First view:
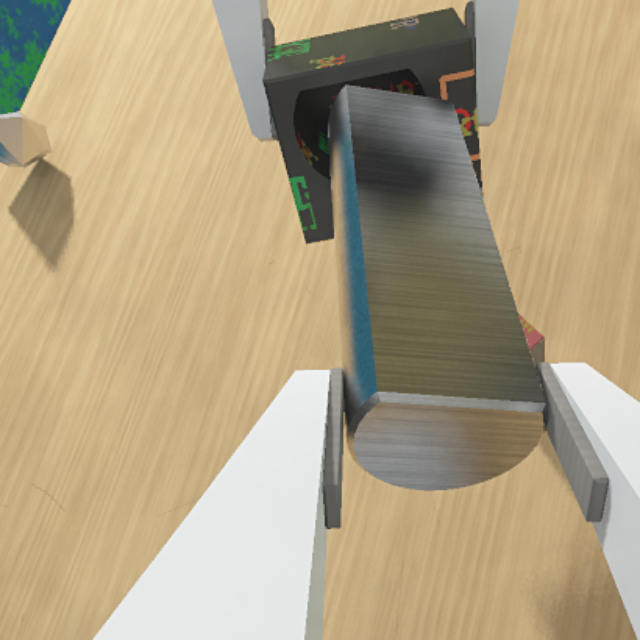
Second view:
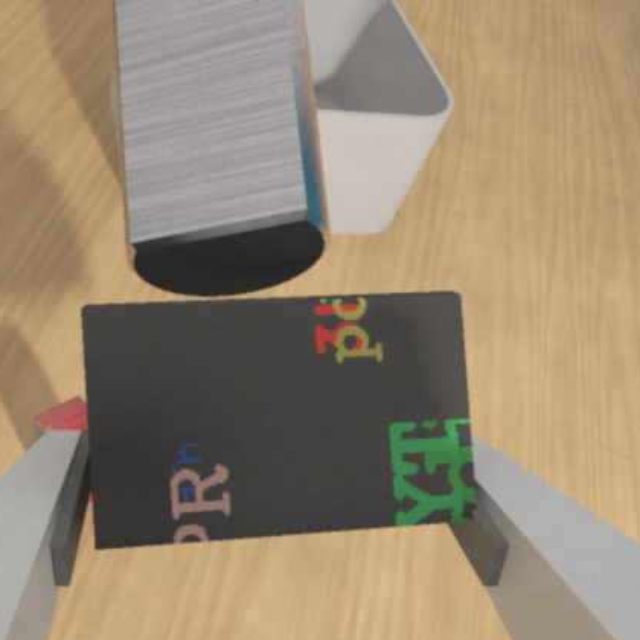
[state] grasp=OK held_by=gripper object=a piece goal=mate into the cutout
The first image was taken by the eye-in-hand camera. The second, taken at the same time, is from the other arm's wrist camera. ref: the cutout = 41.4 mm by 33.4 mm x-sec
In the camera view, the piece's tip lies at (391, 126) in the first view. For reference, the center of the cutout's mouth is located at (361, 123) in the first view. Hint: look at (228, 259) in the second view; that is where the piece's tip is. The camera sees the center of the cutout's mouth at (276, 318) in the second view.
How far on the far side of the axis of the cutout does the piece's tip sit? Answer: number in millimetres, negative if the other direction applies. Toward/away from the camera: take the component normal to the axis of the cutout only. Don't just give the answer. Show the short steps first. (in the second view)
The second view: tip at (228, 259), cutout at (276, 318)
The first view: tip at (391, 126), cutout at (361, 123)
Let g be the gap along the axis, d the offset away from the second view's camera, and s the offset to the right in the second view
s ≈ -8.0 mm
In the second view it looks 11.3 mm out along the axis: 0.98 g - 0.19 d - 0.01 s = 11.3
In the first view it looks 2.0 mm out along the axis: 0.33 g + 0.93 d - 0.15 s = 2.0
Solving: g = 10.9 mm, d = -3.0 mm
=> -3.0
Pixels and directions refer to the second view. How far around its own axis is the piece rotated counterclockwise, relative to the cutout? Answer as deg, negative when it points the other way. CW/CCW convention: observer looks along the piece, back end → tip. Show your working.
Across its tip, its midline runs from (138, 275) to (324, 241)
Matched to the cutout, that would run from (133, 261) to (320, 257)
So it's rolled about 20° clockwise
=> -20
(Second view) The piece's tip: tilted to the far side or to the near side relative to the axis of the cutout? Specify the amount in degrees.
near side, 9°
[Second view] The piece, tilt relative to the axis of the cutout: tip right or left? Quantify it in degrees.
right, 2°
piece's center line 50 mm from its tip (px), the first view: (410, 231)
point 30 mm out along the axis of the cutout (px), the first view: (366, 162)
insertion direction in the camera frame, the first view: [-0.04, -0.65, 0.76]
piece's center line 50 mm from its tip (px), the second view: (207, 20)
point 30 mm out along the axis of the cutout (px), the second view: (265, 157)
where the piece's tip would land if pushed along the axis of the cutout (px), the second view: (232, 318)
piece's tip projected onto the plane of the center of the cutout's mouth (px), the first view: (388, 113)
